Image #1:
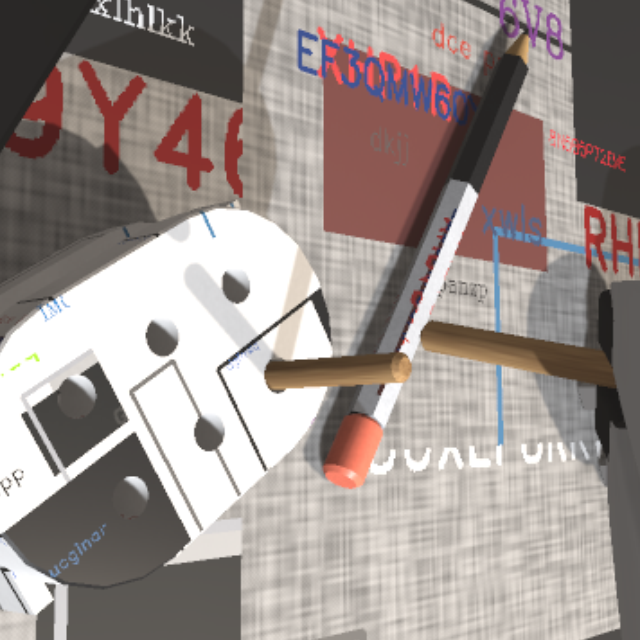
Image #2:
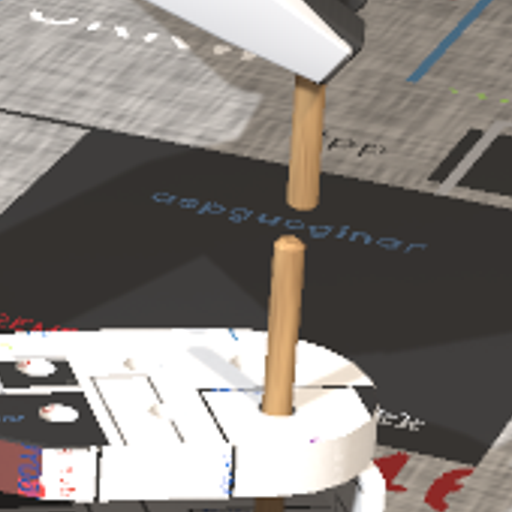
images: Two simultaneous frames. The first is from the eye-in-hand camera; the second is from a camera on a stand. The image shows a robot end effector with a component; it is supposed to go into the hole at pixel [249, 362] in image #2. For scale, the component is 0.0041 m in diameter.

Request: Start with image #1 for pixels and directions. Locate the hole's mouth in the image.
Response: [236, 284]

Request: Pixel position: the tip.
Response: [426, 334]

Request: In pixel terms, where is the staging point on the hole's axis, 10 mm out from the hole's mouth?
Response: [284, 278]

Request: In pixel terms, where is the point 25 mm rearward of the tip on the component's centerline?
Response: [592, 366]

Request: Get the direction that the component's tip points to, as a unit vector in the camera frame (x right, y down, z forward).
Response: [-0.80, -0.12, 0.58]

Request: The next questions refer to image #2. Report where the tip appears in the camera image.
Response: [302, 205]

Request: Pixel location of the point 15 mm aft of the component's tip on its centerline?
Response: [308, 112]

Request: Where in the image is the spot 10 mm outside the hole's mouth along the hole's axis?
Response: [254, 296]

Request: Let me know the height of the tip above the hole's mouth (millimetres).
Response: 28.4 mm

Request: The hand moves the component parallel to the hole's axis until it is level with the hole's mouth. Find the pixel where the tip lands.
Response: [287, 397]

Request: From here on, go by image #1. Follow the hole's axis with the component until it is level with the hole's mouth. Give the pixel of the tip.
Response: [278, 347]

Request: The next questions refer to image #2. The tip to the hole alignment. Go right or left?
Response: left

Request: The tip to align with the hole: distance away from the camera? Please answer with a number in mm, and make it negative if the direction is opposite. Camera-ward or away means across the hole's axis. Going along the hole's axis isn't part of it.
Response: +10.6

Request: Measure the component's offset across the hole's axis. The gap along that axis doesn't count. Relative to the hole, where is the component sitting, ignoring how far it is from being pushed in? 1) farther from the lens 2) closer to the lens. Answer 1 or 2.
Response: 2

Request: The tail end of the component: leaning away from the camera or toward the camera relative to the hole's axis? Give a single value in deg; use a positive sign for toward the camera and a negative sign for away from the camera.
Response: +13

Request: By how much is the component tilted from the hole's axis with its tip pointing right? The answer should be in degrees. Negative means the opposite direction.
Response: +1

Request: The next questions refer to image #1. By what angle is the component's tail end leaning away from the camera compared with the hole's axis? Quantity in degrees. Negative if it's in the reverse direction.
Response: +1
